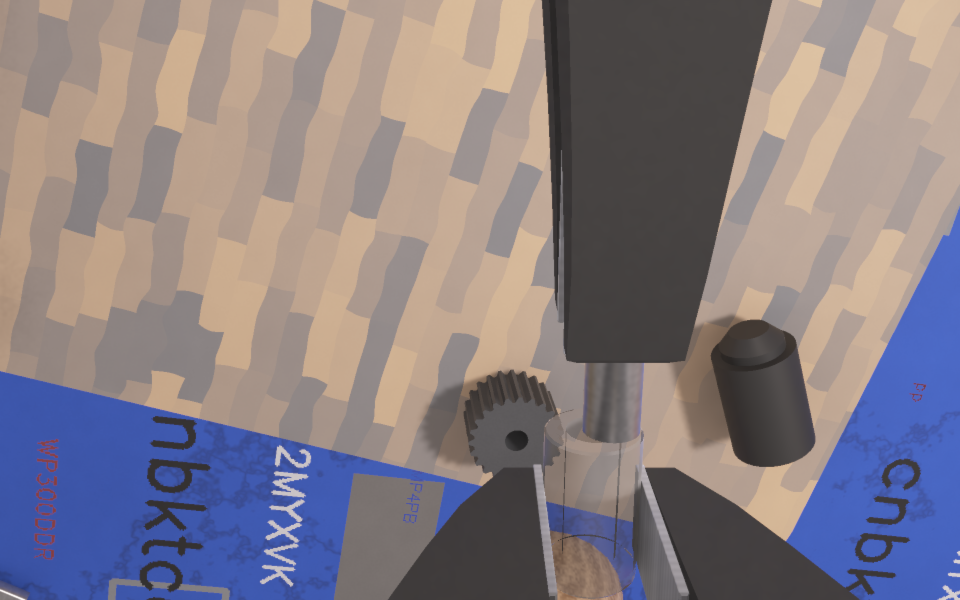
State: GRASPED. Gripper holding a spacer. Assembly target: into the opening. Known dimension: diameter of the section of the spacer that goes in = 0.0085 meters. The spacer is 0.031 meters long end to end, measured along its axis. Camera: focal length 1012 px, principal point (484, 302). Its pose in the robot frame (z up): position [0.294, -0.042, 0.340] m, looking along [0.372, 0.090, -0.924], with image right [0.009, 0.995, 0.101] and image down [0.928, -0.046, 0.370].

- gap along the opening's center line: 6.0 mm

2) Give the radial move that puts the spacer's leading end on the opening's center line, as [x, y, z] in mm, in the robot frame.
[0.2, 0.0, -11.5]
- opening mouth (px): (593, 429)

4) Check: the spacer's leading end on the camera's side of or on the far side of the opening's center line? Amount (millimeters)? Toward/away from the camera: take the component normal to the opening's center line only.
camera's side, 11.2 mm

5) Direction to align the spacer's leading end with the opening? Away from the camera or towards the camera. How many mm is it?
away, 11.2 mm

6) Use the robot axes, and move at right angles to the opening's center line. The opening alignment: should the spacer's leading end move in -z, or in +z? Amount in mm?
-z, 11.5 mm

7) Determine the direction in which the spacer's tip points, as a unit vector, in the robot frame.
[1.00, -0.01, 0.02]

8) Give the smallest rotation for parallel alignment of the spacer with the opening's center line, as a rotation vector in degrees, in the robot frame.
[0, 0, 0]

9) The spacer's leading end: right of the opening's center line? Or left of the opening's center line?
right
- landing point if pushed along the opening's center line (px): (609, 465)
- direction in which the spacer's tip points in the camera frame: [0.00, 0.94, 0.35]
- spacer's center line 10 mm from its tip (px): (614, 367)
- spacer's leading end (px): (611, 429)
